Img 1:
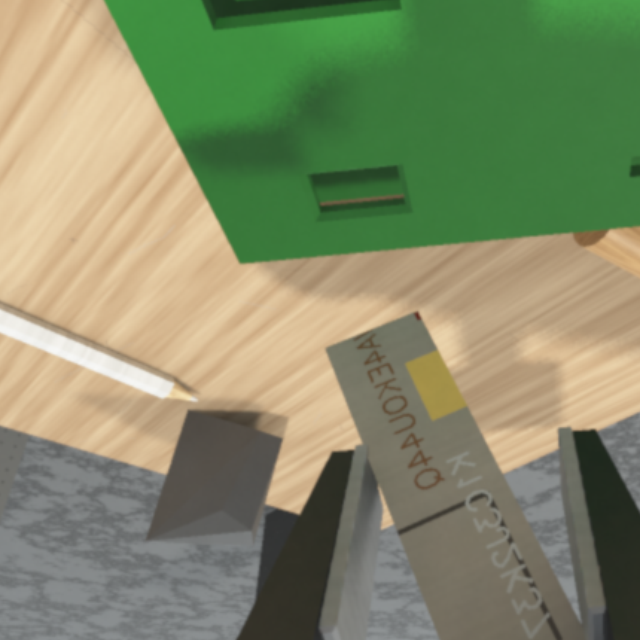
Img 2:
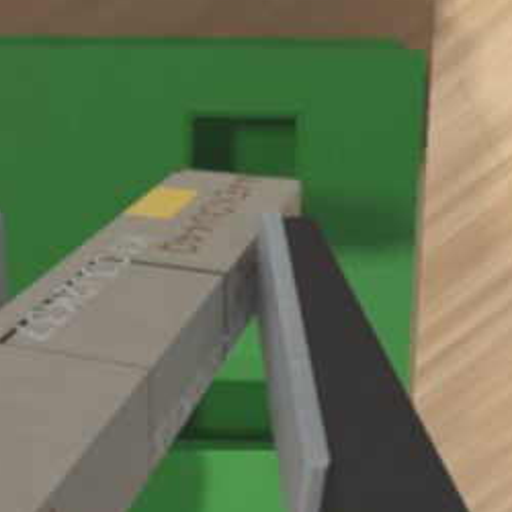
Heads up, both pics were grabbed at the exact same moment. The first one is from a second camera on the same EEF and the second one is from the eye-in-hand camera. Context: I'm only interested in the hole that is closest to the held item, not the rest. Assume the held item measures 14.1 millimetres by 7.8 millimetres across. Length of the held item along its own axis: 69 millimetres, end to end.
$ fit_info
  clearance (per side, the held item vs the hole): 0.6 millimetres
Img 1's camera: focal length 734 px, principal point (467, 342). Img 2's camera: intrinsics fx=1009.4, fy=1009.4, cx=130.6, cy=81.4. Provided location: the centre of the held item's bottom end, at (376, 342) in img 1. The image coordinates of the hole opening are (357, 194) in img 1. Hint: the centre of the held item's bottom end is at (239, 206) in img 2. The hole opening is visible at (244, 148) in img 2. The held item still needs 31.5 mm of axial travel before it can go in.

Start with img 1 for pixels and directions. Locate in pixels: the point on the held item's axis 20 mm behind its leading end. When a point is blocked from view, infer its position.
(425, 451)
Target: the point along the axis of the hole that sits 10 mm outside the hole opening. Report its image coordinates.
(354, 236)
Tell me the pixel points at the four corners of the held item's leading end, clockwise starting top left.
(328, 345), (413, 312), (420, 339), (340, 372)
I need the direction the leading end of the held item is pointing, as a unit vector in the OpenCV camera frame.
[-0.39, -0.71, 0.59]
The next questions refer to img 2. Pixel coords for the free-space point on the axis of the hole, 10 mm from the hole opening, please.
(253, 164)
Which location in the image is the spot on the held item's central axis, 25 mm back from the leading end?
(168, 282)
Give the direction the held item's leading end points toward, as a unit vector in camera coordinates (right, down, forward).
[0.36, -0.17, 0.92]
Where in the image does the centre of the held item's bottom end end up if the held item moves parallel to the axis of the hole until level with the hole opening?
(216, 147)
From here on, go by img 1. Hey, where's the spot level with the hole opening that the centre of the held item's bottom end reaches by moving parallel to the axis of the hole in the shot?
(381, 192)
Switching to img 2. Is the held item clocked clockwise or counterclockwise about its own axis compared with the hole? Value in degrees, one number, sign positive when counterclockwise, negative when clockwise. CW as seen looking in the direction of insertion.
1
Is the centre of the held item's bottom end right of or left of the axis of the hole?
Left
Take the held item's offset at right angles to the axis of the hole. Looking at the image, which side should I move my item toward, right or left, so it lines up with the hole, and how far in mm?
Right, 4.2 mm
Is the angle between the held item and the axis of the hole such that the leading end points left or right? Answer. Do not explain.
Right
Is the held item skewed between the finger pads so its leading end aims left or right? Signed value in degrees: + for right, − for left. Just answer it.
21
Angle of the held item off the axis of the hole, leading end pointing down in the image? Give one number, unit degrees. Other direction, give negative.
-2
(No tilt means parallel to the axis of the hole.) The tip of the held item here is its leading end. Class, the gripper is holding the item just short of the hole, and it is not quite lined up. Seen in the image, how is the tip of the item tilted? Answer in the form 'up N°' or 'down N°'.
up 2°
